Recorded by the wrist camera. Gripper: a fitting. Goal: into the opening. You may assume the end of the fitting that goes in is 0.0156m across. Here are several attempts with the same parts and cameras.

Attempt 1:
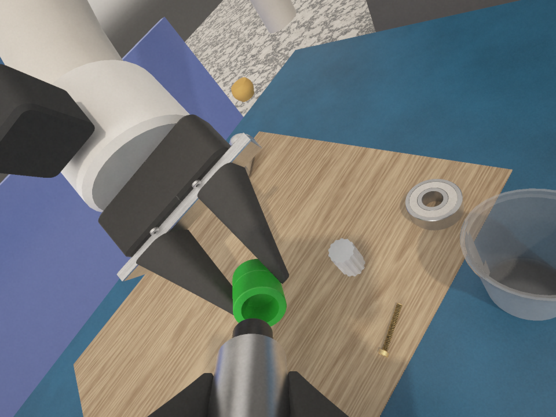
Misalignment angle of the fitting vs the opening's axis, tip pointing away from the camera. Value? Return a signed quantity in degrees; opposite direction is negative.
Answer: -1
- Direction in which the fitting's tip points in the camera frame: [-0.04, -0.41, 0.91]

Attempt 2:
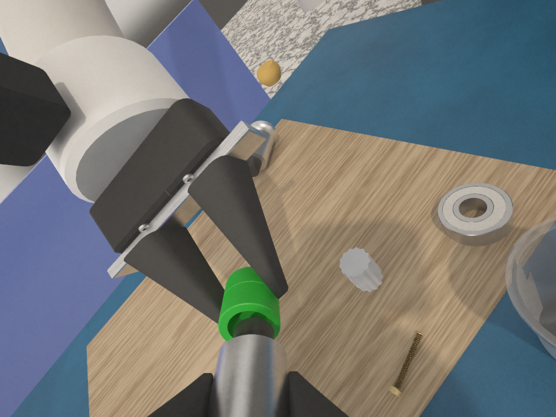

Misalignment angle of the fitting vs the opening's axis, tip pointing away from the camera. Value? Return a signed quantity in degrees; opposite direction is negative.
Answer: -1
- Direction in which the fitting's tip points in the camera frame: [-0.02, -0.44, 0.90]

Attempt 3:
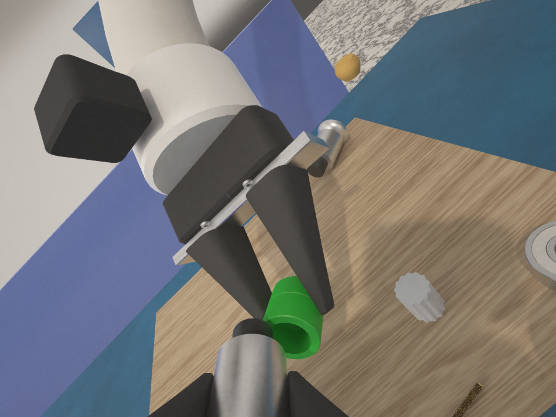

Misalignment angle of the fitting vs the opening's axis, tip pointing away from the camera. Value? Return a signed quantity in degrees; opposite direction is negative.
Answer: 6
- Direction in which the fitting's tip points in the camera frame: [-0.04, -0.41, 0.91]

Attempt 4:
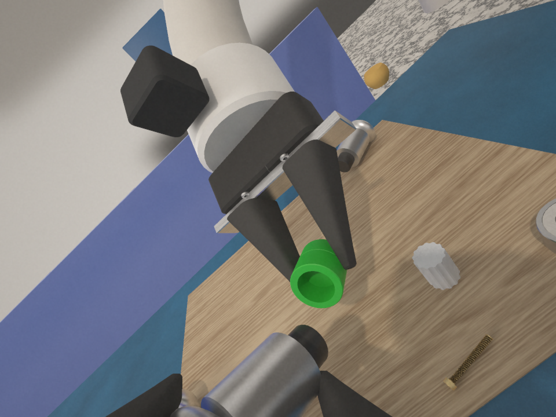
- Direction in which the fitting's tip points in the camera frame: [0.64, -0.31, 0.71]

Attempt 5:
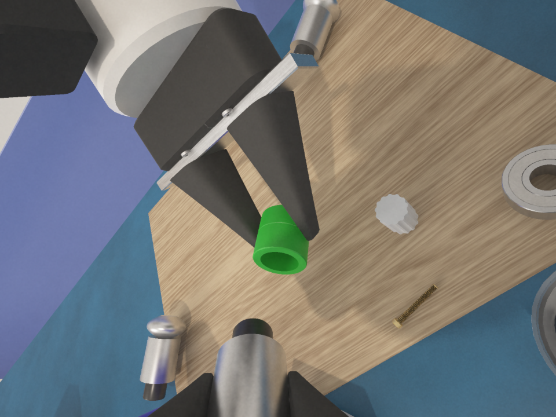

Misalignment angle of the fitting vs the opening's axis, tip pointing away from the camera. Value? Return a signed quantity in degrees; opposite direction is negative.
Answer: 28
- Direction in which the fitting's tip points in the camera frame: [-0.04, -0.41, 0.91]

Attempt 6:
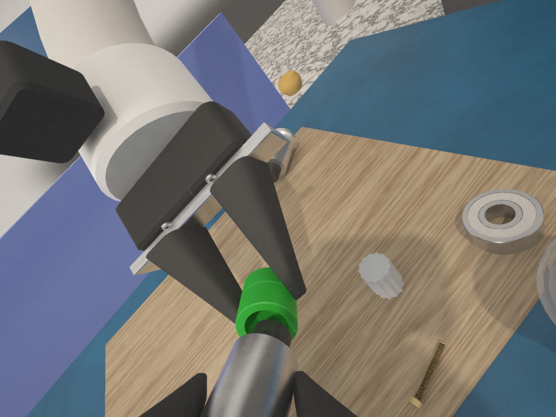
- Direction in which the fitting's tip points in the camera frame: [0.23, -0.38, 0.90]

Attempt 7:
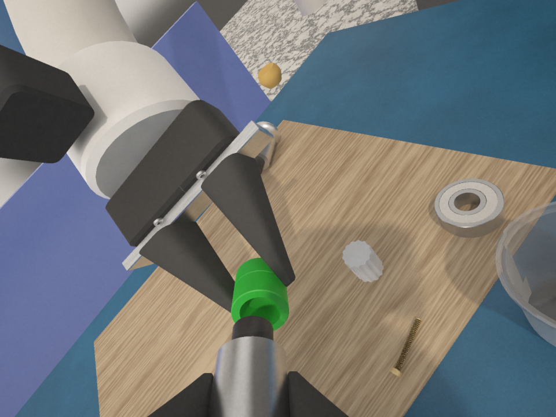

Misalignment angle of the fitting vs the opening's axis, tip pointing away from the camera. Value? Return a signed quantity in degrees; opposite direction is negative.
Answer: -7
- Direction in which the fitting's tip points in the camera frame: [-0.03, -0.53, 0.85]

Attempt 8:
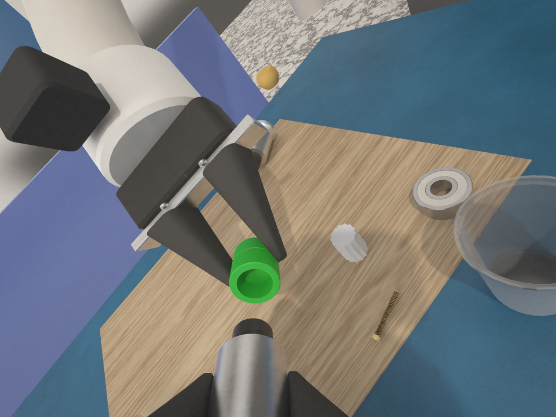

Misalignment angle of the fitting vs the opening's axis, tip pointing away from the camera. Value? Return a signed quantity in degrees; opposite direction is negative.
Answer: 0
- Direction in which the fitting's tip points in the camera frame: [-0.04, -0.41, 0.91]
